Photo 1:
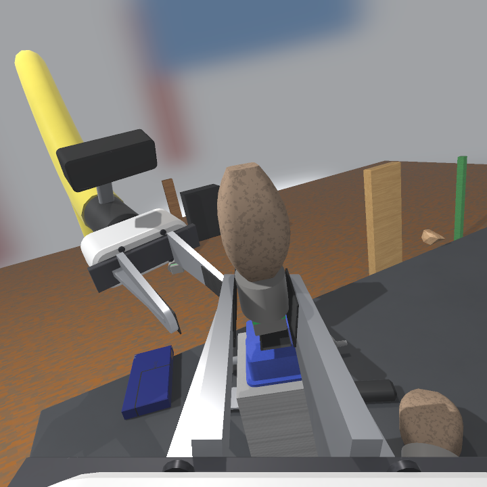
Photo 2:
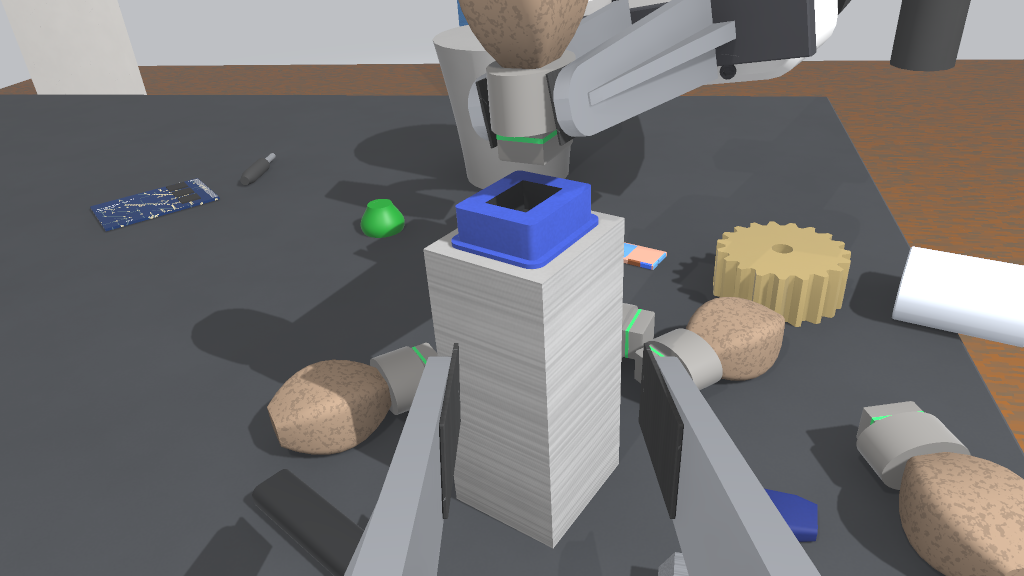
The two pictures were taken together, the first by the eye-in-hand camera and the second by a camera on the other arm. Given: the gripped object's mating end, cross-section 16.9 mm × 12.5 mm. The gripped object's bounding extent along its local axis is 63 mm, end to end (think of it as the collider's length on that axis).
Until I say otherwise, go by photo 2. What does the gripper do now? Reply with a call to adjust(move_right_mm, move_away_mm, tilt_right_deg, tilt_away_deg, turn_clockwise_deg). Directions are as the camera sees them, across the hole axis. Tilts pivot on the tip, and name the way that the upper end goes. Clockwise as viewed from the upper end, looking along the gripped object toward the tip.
adjust(-3.6, -2.5, 1, -1, 7)
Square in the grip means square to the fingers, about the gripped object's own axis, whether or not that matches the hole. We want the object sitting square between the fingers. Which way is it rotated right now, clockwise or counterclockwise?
Right now it's rotated counterclockwise, by 6.7°.
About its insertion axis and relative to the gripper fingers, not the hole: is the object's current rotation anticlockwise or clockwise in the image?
anticlockwise
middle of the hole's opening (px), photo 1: (274, 335)
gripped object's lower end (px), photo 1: (267, 321)
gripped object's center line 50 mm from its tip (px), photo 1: (247, 202)
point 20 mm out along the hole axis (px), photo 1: (266, 295)
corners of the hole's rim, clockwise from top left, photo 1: (258, 326), (286, 321), (291, 346), (260, 350)
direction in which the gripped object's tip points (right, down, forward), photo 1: [0.16, 0.92, 0.34]
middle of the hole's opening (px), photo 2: (524, 195)
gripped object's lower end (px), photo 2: (536, 152)
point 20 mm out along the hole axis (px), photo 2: (520, 119)
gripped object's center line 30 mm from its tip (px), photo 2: (529, 28)
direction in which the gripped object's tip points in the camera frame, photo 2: [0.07, 0.87, 0.49]
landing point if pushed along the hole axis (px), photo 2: (538, 191)
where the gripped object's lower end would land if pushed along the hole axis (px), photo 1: (271, 342)
